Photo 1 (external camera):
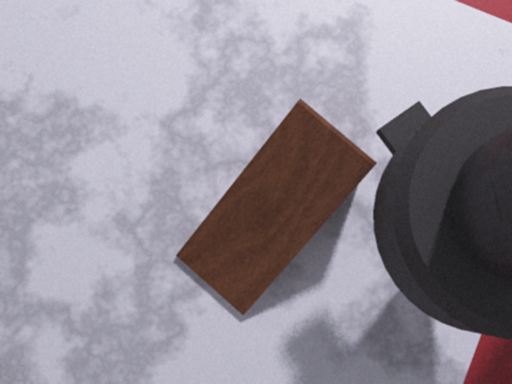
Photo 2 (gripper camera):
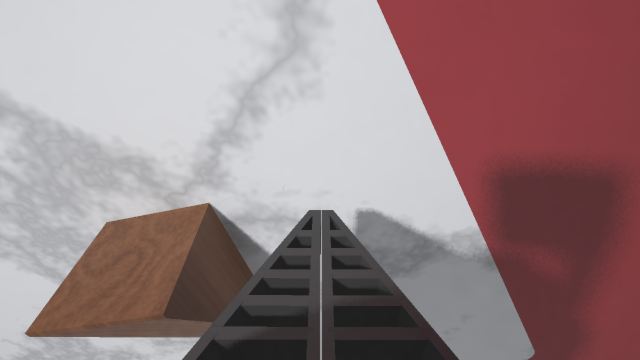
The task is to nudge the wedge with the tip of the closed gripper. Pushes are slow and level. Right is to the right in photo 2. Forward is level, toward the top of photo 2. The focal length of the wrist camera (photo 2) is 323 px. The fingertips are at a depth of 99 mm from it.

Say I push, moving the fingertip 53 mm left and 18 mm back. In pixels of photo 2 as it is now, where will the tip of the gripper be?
[167, 265]

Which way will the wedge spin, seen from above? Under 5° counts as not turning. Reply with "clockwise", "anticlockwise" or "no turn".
anticlockwise

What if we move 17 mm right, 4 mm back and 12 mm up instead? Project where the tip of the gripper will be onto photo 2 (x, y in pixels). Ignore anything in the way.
[381, 269]

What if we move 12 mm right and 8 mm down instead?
[356, 211]

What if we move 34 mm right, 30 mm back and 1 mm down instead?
[412, 284]

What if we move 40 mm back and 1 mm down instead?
[320, 300]

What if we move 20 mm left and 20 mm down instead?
[265, 187]

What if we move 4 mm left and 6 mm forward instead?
[306, 214]
